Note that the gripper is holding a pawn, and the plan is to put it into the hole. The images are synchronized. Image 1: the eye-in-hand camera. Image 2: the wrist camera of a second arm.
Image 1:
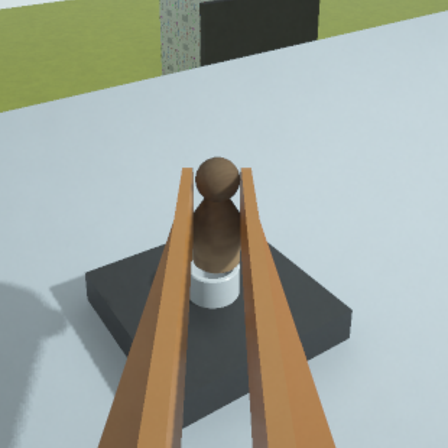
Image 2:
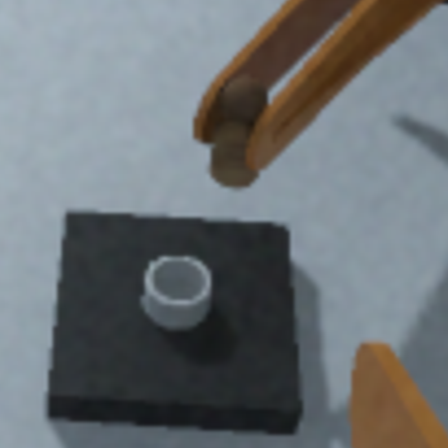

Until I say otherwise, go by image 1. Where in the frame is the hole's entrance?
x=212, y=264
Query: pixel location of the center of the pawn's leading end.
x=216, y=259
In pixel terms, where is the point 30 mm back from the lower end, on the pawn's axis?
x=218, y=159
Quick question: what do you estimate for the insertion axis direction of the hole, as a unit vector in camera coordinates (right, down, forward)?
[0.00, 0.93, 0.37]
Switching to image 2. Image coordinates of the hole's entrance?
x=178, y=279
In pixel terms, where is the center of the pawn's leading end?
x=233, y=172
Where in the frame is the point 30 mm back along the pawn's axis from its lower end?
x=247, y=82
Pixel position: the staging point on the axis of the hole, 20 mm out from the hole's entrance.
x=185, y=227
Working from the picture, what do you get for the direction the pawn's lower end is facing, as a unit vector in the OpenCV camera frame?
[-0.01, 0.68, 0.73]
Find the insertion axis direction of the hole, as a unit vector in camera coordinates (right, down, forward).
[-0.03, 0.68, 0.74]
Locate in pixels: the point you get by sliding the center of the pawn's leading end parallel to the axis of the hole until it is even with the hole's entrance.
x=225, y=223
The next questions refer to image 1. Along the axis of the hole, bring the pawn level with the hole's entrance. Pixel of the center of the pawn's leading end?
x=216, y=317
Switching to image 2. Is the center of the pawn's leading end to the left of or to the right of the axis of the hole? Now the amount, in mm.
Right, 9.6 mm
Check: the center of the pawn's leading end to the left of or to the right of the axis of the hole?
Right
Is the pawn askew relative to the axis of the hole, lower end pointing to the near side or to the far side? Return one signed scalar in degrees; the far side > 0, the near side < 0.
0
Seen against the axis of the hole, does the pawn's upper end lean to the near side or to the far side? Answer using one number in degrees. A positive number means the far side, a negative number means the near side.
0
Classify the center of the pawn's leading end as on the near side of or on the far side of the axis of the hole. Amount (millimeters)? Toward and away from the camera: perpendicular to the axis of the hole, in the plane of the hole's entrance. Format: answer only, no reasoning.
Far side, 22.1 mm
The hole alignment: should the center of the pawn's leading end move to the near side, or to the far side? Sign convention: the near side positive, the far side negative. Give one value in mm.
+22.1
